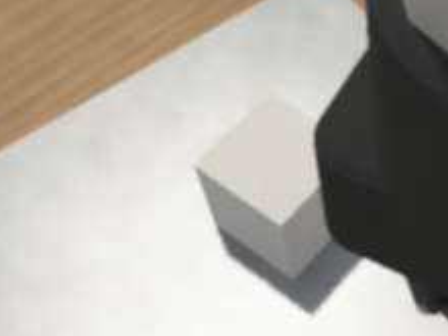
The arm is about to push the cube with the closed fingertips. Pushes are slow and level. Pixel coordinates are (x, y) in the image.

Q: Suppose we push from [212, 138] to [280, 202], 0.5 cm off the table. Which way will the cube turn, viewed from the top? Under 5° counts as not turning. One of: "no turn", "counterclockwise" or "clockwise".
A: no turn
